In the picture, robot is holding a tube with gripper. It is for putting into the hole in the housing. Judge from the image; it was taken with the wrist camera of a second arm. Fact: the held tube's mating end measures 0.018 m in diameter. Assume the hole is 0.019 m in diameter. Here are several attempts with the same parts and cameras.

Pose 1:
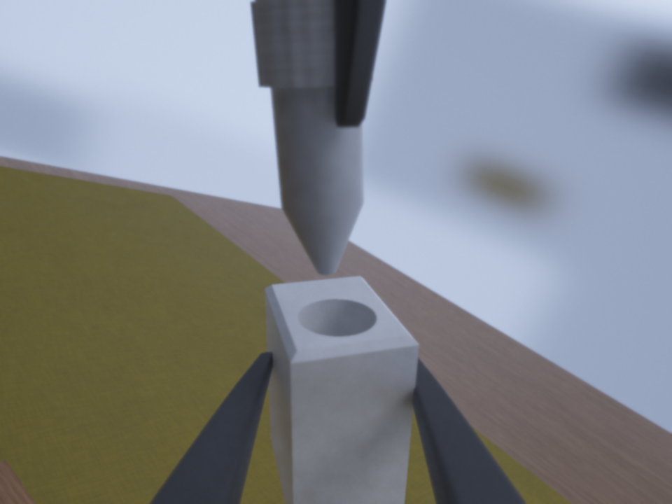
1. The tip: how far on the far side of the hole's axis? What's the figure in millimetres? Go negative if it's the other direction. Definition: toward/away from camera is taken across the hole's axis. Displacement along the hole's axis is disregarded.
-0.5
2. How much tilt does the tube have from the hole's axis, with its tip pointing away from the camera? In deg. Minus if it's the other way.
+2.2
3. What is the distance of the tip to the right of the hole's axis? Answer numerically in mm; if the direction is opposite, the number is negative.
-2.8
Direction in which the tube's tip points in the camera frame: [0.04, 0.92, 0.39]

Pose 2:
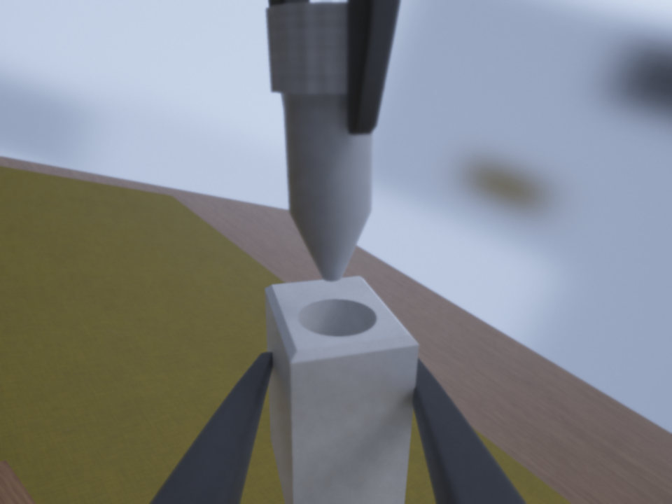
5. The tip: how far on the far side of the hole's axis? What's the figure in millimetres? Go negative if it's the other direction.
-1.2
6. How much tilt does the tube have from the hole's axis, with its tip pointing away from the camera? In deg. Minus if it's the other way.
+1.2
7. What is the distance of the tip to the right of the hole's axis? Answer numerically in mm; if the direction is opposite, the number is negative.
-1.5
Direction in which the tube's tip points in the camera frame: [0.01, 0.93, 0.37]

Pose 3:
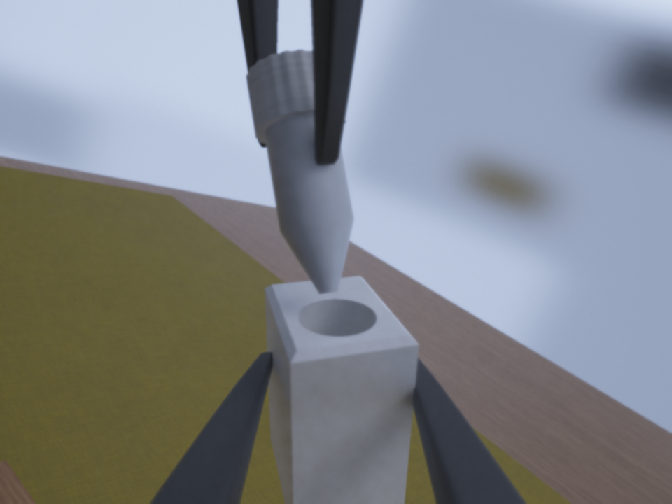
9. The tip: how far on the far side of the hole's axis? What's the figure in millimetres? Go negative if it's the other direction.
+0.6
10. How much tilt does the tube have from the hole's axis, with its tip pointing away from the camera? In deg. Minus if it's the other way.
-26.8
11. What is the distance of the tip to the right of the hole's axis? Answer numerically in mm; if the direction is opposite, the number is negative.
-2.2
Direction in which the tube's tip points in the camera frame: [0.17, 0.98, -0.10]

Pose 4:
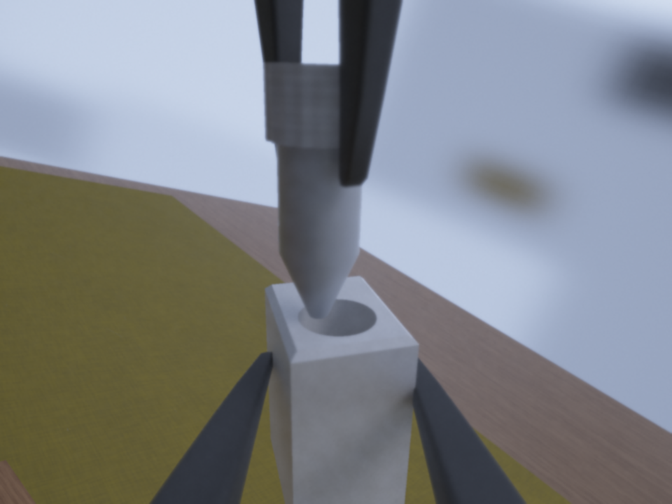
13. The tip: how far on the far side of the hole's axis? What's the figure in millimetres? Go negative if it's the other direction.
-1.2
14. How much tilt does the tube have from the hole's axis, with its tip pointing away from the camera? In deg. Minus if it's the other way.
+0.8
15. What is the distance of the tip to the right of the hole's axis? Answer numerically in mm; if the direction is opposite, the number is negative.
-4.6
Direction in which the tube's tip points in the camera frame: [-0.03, 0.93, 0.37]
